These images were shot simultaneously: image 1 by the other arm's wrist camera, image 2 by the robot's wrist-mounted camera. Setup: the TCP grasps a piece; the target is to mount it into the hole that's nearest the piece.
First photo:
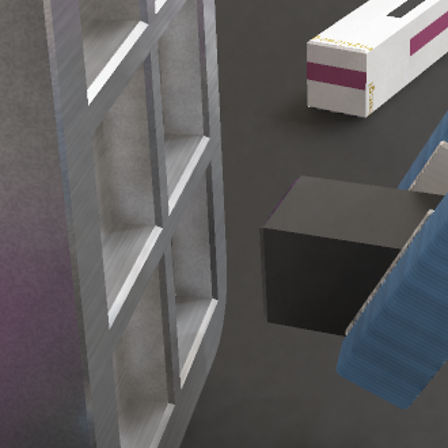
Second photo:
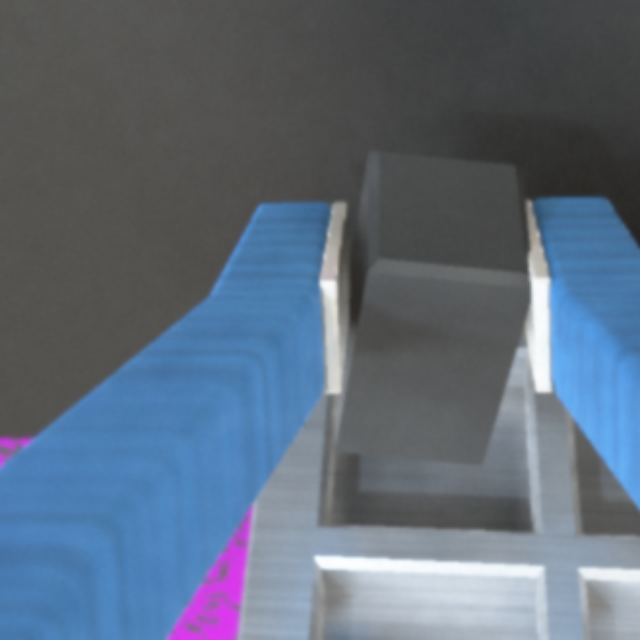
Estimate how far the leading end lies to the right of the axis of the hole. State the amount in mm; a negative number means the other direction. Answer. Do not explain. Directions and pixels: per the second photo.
-2.5

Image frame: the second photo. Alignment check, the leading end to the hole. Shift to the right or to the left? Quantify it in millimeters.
2.5 mm right

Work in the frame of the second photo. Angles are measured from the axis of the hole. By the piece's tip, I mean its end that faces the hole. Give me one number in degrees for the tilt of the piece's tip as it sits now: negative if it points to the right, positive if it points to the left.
+9.9°

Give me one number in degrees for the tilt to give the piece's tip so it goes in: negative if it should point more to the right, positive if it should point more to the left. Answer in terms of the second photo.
-9.9°

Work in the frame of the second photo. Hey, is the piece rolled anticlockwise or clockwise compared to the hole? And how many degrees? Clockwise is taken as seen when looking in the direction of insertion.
2.0° anticlockwise

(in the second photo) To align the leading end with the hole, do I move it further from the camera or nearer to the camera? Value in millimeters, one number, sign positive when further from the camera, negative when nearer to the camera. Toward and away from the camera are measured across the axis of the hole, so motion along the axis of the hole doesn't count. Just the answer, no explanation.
4.0

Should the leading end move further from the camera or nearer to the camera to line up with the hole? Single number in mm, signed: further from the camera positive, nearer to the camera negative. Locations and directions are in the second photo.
4.0
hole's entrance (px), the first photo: (196, 272)
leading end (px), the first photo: (278, 247)
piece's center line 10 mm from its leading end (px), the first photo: (342, 257)
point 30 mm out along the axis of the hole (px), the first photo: (394, 287)
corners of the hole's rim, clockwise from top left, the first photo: (210, 166), (216, 298), (182, 382), (172, 241)
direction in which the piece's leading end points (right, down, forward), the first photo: [-0.91, -0.14, 0.38]
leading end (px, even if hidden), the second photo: (406, 400)
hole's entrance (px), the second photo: (429, 433)
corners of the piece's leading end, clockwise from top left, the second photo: (345, 341), (465, 354), (471, 462), (342, 449)
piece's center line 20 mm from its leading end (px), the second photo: (432, 288)
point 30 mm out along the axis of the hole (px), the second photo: (422, 270)
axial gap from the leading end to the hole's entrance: 12.3 mm
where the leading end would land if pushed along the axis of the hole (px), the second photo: (410, 462)
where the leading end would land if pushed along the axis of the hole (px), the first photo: (198, 241)
